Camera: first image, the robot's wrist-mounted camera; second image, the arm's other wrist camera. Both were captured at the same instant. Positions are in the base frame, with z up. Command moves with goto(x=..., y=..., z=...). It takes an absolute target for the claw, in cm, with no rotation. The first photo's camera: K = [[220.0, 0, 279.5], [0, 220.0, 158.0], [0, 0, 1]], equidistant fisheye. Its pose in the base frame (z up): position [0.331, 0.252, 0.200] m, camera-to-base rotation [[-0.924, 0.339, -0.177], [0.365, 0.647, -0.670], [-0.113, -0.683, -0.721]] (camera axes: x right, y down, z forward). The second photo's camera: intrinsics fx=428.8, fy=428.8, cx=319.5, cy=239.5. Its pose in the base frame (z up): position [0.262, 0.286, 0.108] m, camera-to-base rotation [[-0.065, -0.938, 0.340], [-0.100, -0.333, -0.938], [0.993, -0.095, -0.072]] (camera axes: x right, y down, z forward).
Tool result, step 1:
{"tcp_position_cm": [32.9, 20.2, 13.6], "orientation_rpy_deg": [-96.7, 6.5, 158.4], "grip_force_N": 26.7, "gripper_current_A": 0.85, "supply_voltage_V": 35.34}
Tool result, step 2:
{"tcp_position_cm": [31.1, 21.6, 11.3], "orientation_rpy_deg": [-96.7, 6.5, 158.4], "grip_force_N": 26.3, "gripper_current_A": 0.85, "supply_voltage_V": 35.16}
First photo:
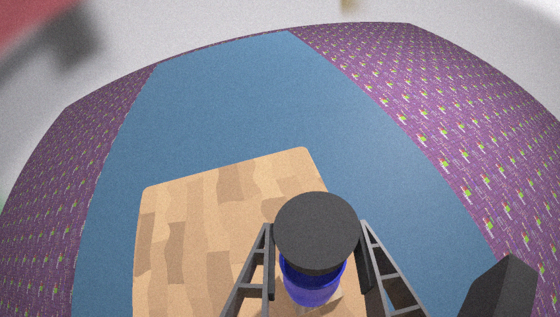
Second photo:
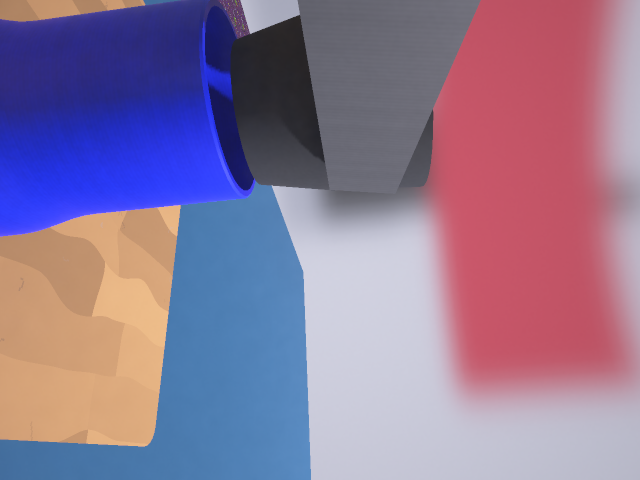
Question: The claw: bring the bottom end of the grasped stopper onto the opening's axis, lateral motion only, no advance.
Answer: goto(x=31.3, y=21.8, z=11.3)
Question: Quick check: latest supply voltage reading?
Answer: 35.16 V
